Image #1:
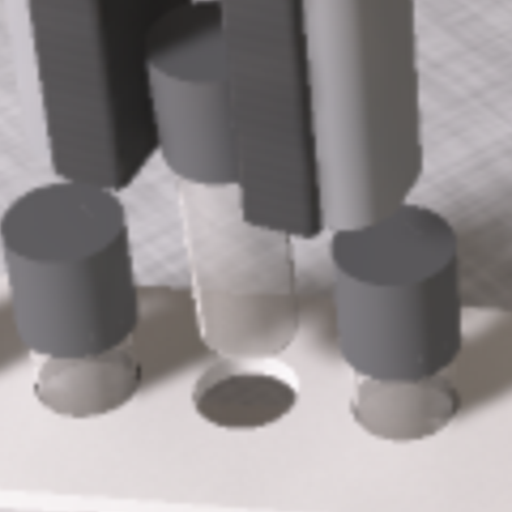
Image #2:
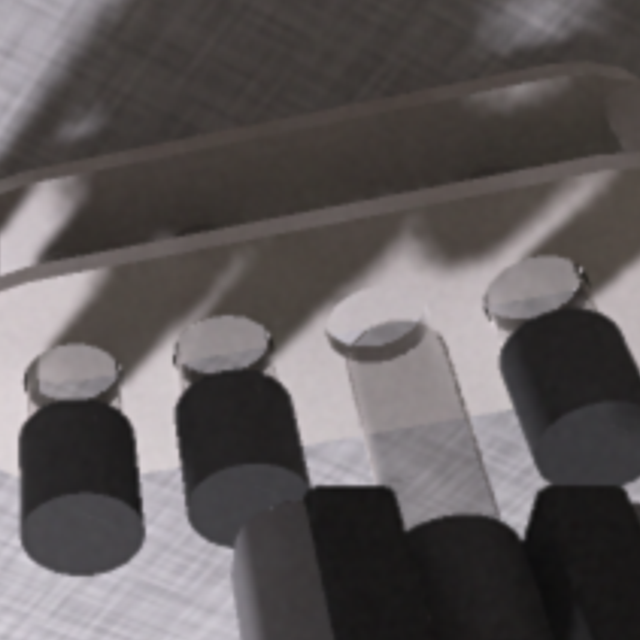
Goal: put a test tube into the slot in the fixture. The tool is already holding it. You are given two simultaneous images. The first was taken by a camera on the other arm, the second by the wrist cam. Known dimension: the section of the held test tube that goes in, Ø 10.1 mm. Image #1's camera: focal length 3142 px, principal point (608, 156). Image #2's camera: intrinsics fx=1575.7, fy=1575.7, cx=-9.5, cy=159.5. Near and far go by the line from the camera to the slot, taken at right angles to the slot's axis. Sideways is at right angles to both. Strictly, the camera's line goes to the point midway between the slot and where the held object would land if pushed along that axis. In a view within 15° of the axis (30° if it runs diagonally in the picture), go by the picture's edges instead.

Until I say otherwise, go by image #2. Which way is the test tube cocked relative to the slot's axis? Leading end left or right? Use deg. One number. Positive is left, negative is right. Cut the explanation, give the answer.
-1
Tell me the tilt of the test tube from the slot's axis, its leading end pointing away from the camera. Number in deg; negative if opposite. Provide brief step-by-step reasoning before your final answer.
If it were straight, the test tube would be seen about 45° from end-on
It's seen about 48° from end-on
Its back end leans 48 - 45 = 3° away from the camera, so its leading end points toward the camera
Answer: -3
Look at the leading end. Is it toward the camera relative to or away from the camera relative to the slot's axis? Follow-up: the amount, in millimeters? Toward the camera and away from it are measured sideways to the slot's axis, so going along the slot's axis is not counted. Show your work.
Image #2: leading end at (394, 351), slot at (377, 325)
Image #1: leading end at (251, 329), slot at (246, 391)
Let g be the gap along the axis, d the offset away from image #2's camera, and s the offset to the right in image #2
s ≈ 0.9 mm
In image #2 it looks 3.0 mm out along the axis: 0.7 g + 0.72 d = 3.0
In image #1 it looks 6.1 mm out along the axis: 0.73 g - 0.68 d - 0.12 s = 6.1
Solving: g = 6.5 mm, d = -2.2 mm
Answer: Toward, 2.2 mm
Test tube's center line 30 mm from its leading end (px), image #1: (219, 102)
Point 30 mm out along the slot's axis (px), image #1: (219, 162)
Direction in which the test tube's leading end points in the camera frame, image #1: [0.02, 0.74, 0.67]
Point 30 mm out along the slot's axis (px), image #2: (444, 553)
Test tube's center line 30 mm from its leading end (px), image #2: (466, 605)
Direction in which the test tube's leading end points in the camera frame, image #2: [-0.01, -0.63, 0.78]
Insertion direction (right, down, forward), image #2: [0.00, -0.59, 0.81]
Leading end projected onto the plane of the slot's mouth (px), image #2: (381, 308)
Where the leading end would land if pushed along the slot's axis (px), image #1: (256, 376)
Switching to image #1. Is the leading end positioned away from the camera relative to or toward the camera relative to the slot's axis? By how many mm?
Away, 2.0 mm
